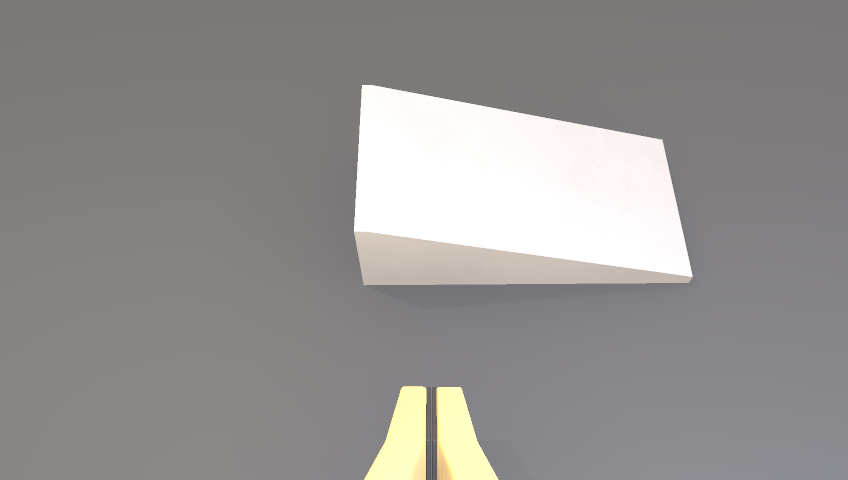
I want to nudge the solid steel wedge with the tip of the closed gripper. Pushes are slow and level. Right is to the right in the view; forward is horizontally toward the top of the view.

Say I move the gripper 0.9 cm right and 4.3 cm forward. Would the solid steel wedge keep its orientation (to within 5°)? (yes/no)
yes

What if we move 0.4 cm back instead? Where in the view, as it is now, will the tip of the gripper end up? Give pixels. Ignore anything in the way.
[431, 451]
